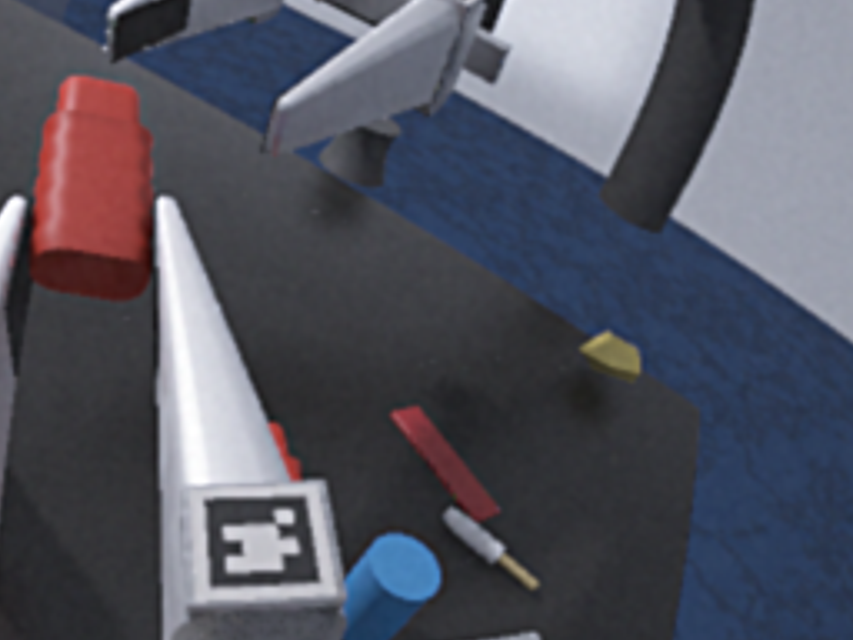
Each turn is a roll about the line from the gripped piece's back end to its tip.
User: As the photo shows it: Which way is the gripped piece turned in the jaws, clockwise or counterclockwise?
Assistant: clockwise
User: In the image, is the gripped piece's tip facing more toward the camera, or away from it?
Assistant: away
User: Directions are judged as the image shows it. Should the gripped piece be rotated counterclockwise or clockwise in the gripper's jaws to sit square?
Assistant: counterclockwise
